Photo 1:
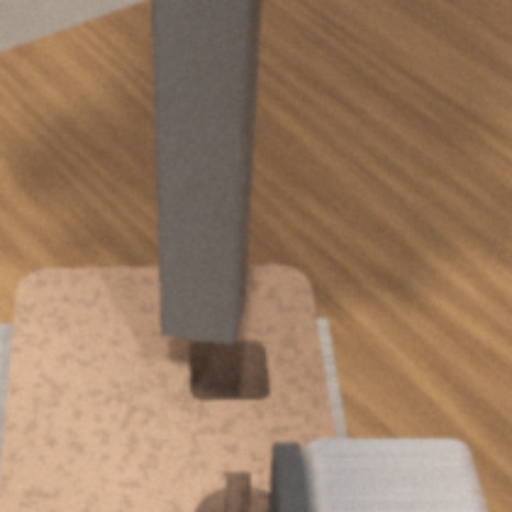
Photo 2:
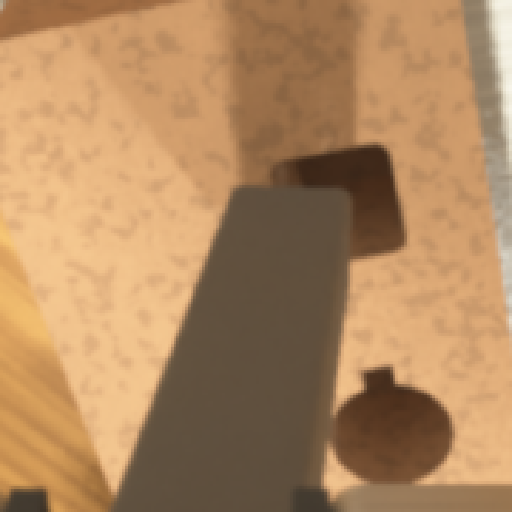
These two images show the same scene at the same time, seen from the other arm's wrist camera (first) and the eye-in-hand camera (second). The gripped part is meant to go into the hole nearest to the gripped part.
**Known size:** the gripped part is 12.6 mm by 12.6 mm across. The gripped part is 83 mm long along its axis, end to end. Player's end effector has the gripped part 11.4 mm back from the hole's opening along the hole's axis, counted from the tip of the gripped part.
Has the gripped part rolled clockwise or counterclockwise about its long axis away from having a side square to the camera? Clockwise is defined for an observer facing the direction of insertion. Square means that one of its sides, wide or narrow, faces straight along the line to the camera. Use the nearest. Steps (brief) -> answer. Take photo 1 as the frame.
Across its tip, its midline runs from [166, 310] to [241, 319]
Square to the camera, that would run from [165, 314] to [242, 315]
So it's rolled about 9° clockwise
=> clockwise
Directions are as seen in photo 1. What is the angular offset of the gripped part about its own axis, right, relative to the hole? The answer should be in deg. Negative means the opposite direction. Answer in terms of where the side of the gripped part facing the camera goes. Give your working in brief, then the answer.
Across its tip, its midline runs from [166, 310] to [241, 319]
Matched to the hole, that would run from [165, 315] to [241, 313]
So it's rolled about 13° left
=> -13
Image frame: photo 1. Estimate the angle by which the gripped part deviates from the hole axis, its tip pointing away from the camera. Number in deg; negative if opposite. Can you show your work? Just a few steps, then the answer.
If it were straight, the gripped part would be seen about 44° from end-on
It's seen about 50° from end-on
Its tail end leans 50 - 44 = 6° farther from the camera, so its tip points closer to the camera
=> -6
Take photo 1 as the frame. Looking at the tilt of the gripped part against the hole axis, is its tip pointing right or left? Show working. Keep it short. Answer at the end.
Tip at [203, 314]
30 mm back along its center line: [206, 152]
If it were straight, that would be at [210, 165]
The difference has a component of 5.8 px left
At about 7.08 px/mm, that's 5.8 / 7.08 = 0.8 mm
Its tail end leans asin(0.8 / 30) = 2° that way, so its tip points right
=> right
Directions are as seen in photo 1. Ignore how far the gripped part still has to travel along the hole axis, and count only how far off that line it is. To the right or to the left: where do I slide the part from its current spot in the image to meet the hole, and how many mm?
To the right, 4.8 mm
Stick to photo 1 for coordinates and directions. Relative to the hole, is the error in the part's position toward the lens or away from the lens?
Away from the lens
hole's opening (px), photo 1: [228, 369]
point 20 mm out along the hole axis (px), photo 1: [235, 286]
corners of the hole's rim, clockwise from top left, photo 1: [187, 340], [264, 339], [271, 399], [191, 400]
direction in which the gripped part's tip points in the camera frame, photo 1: [0.00, 0.68, 0.74]
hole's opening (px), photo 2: [339, 207]
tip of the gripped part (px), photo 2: [290, 244]
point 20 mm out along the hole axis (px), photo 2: [335, 296]
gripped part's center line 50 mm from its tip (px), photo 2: [228, 498]
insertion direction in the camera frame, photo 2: [0.04, -0.61, 0.79]
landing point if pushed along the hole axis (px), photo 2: [295, 197]
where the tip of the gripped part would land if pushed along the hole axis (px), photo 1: [201, 360]
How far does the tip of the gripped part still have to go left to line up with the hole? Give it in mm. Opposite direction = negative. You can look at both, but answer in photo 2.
-5.0
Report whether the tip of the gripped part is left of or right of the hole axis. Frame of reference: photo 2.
left
